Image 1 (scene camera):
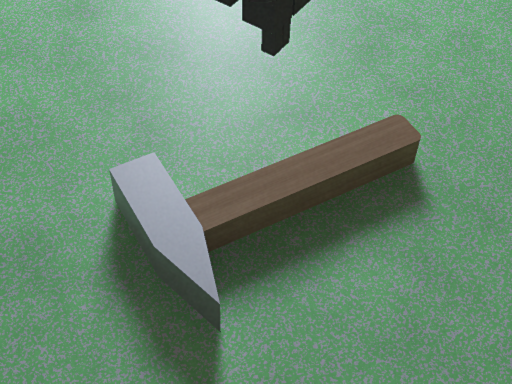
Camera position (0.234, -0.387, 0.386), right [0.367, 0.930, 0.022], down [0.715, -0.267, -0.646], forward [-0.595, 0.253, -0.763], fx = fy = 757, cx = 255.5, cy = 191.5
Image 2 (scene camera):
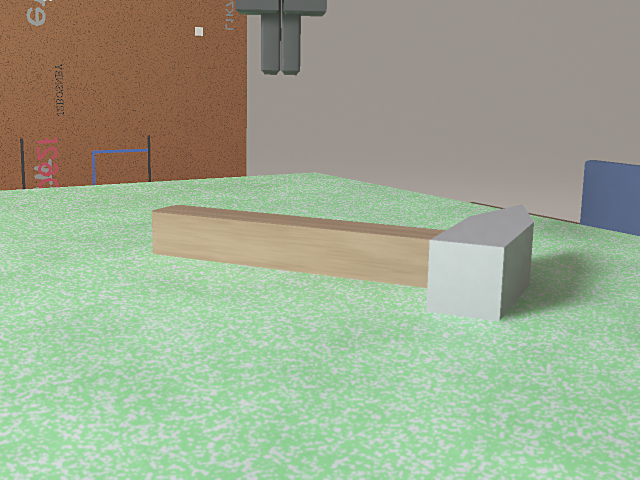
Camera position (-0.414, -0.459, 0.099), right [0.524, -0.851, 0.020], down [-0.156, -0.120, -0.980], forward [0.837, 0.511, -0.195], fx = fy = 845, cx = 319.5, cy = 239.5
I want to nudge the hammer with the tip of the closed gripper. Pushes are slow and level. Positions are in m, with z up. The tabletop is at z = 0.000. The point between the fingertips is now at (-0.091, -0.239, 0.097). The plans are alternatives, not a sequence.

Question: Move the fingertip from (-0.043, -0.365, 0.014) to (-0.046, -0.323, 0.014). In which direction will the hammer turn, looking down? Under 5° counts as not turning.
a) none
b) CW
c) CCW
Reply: a

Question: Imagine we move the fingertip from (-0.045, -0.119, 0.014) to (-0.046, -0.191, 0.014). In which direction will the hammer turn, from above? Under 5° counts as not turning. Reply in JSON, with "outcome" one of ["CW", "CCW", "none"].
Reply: {"outcome": "none"}

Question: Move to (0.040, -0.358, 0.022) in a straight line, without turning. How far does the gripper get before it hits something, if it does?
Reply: All the way

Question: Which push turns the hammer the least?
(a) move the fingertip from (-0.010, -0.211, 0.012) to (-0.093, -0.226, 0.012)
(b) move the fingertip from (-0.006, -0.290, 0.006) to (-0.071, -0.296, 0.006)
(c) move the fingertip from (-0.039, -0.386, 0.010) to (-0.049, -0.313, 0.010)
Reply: (c)

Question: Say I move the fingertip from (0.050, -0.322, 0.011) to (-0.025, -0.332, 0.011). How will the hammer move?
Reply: It slides, and turns counterclockwise by about 10° (seen from above).

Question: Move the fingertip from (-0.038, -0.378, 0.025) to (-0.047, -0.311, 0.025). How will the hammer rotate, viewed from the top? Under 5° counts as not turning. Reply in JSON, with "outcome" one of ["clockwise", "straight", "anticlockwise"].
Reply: {"outcome": "straight"}
